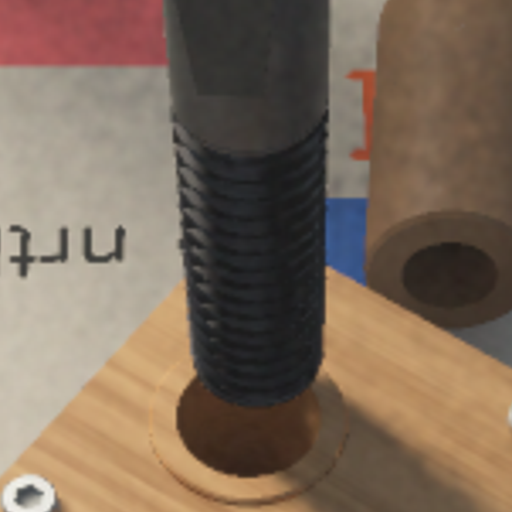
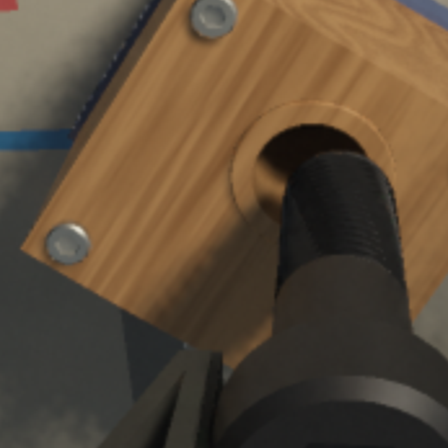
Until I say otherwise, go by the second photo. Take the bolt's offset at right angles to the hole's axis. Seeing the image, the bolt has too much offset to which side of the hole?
The right
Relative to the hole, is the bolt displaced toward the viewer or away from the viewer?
Away from the viewer
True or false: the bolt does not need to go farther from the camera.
True
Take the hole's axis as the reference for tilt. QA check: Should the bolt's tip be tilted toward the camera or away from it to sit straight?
The tip should be tilted 2° toward the camera.
